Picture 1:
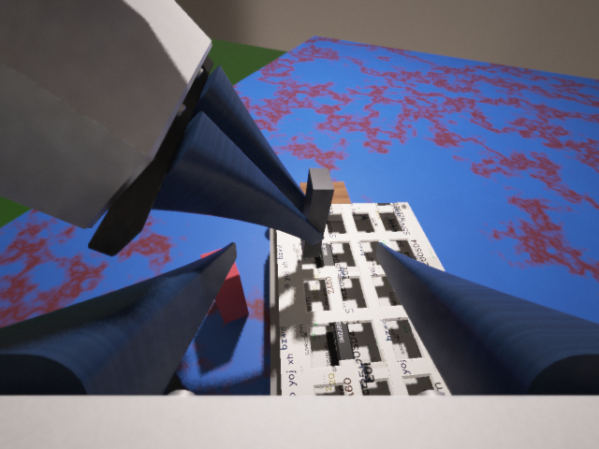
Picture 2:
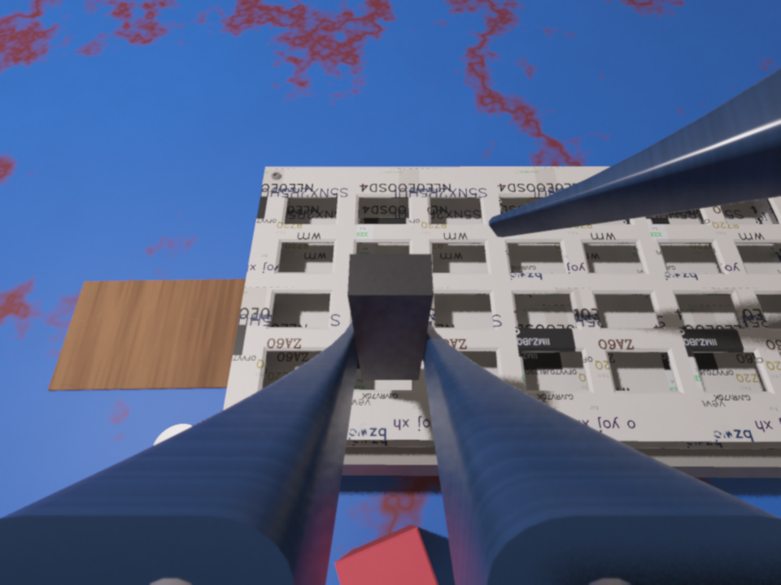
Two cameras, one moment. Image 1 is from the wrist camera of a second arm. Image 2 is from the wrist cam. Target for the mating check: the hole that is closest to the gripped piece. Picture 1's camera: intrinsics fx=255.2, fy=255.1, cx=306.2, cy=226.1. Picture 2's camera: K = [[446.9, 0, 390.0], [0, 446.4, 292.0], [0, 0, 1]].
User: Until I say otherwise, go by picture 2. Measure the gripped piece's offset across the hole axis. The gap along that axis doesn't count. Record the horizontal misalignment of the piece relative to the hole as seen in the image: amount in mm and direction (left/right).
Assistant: 3 mm right
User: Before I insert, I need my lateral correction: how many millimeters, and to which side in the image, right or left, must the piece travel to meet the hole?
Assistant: 3 mm, left
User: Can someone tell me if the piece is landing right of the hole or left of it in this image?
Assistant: It's landing right of it.
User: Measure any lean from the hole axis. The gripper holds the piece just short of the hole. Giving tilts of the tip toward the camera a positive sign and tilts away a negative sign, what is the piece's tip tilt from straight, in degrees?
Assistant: +2°
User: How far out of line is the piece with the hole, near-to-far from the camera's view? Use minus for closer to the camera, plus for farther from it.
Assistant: -3 mm
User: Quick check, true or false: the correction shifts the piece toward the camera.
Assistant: False
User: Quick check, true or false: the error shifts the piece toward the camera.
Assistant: True
